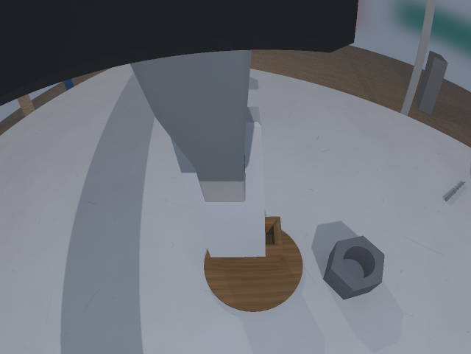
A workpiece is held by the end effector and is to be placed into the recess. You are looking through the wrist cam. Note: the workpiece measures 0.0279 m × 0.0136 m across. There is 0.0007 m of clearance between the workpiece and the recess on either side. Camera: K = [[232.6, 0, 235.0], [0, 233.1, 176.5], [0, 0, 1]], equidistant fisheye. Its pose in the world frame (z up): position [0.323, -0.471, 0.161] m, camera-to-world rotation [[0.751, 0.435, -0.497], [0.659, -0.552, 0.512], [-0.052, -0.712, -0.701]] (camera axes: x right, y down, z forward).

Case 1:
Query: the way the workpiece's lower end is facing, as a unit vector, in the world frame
[0.09, -0.02, -1.00]

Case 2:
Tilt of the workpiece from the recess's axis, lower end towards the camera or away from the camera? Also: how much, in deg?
5° towards

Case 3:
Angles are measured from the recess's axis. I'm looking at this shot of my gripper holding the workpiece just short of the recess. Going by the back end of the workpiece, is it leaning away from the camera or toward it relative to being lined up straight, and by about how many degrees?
Away from the camera, 5°

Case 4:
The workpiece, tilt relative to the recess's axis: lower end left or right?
right

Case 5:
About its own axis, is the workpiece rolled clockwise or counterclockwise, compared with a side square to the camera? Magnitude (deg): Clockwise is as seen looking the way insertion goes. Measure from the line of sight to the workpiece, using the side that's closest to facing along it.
11° clockwise

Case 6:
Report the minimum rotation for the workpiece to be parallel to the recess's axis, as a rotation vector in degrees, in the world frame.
[1, 5, 0]

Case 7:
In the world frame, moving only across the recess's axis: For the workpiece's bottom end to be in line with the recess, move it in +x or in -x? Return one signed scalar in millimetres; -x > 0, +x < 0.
6

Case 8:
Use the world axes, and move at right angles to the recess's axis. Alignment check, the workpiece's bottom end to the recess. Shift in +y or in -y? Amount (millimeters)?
18 mm +y

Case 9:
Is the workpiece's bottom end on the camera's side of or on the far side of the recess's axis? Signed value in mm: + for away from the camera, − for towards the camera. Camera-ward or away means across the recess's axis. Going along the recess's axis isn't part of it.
-18

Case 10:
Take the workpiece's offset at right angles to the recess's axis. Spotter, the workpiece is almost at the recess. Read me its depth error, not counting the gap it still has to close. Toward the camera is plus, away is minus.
+18 mm

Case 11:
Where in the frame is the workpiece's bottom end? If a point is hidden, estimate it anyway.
(238, 247)

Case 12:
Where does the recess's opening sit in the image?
(250, 232)

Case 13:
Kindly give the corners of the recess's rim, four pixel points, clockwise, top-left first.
(227, 222), (273, 222), (275, 242), (226, 242)

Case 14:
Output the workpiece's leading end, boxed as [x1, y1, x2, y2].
[213, 237, 263, 256]

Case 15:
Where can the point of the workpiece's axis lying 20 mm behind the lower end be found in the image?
(234, 223)

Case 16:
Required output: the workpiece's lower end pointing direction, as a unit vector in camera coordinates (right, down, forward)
[0.11, 0.76, 0.64]

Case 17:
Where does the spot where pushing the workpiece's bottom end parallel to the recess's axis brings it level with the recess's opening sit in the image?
(239, 258)

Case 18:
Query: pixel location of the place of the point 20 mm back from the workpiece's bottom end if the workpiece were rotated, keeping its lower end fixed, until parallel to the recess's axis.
(236, 226)
